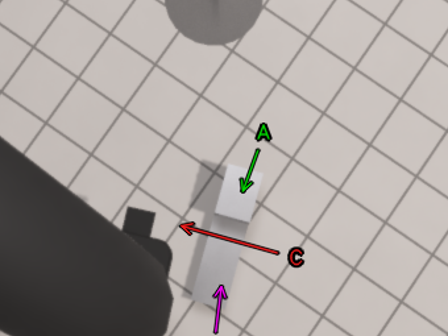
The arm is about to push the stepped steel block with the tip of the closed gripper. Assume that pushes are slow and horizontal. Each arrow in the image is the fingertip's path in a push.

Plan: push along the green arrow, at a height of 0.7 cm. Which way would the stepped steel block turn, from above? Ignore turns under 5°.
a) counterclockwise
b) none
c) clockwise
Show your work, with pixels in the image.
The push goes from (257, 150) to (242, 190).
In the image, it goes mostly down.
The center of mass is at (230, 221).
The push's line passes through the center of mass.
Pushing down, through the center of mass, slides it with almost no turn.
Answer: b
